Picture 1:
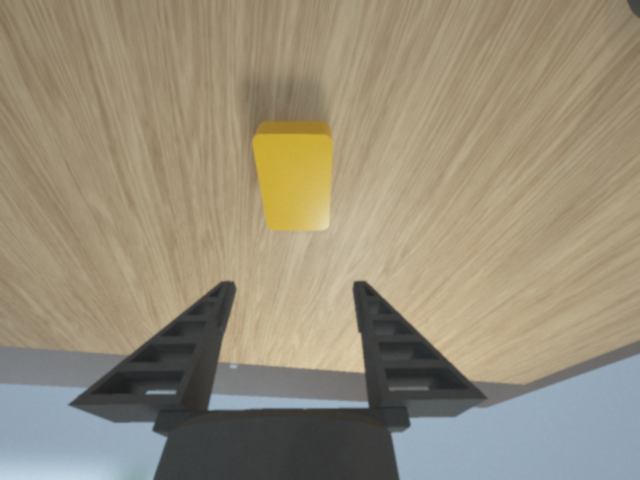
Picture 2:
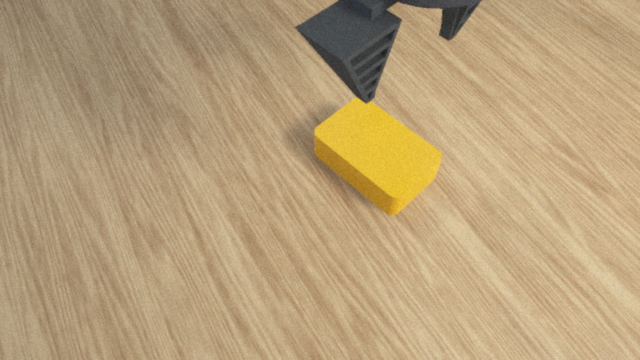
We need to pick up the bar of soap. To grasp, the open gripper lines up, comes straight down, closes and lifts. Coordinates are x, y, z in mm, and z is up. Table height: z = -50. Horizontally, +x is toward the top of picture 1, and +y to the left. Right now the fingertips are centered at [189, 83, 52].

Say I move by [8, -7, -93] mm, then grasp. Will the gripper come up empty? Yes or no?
Yes

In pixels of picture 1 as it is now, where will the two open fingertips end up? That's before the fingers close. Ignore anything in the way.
[269, 181] and [348, 182]

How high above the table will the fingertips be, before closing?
9 mm

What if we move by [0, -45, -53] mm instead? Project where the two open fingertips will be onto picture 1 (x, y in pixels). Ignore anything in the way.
[318, 221] and [407, 221]

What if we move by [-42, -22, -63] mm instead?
[291, 252] and [365, 252]

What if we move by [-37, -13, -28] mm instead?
[275, 283] and [361, 283]

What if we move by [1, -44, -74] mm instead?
[316, 202] and [399, 203]
